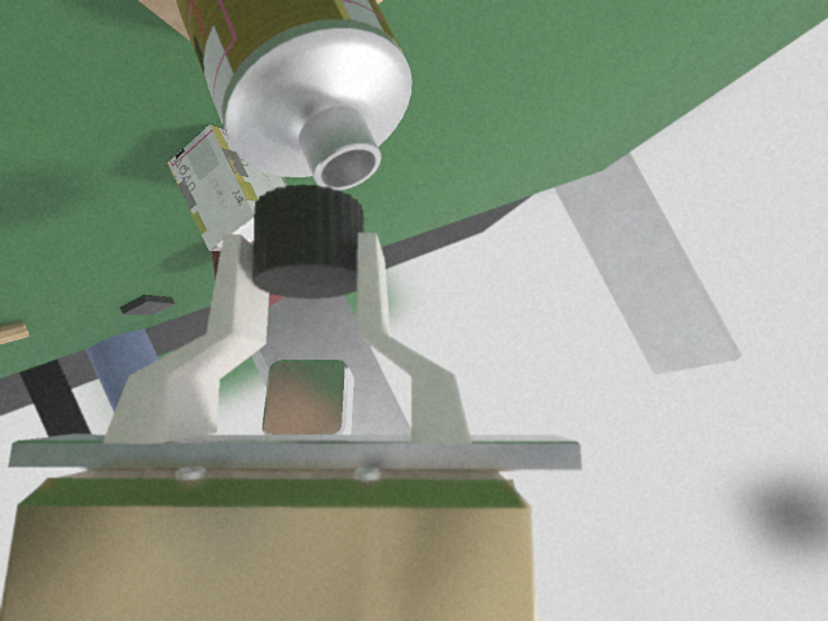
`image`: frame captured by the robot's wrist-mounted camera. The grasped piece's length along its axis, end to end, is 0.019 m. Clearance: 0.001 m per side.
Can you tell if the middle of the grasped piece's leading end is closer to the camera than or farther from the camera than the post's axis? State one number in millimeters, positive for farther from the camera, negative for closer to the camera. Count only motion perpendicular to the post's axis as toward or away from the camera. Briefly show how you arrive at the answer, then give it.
Leading end at (310, 211), post at (348, 169)
Gap along the axis ≈ 16.1 mm
Pushed straight on, it lands at (288, 159)
Its miss has a component of 31.1 px closer to the camera
Scale that way ≈ 2.12 px/mm
Offset = 31.1 / 2.12 = 14.7 mm
Answer: -14.7
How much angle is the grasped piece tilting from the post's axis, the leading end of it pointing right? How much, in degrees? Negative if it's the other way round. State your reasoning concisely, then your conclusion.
Leading end at (310, 211)
10 mm back along its center line: (310, 248)
If it were straight, that would be at (324, 245)
The difference has a component of 13.7 px left
At about 4.05 px/mm, that's 13.7 / 4.05 = 3.4 mm
Its tail end leans asin(3.4 / 10) = 20° that way, so its leading end points right
Answer: 20
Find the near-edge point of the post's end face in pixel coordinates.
(342, 149)
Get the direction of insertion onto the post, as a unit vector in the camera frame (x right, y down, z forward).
[-0.40, -0.89, 0.21]
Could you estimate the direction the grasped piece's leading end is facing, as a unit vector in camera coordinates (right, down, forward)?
[-0.07, -0.97, 0.24]
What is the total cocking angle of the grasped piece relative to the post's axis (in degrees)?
20°
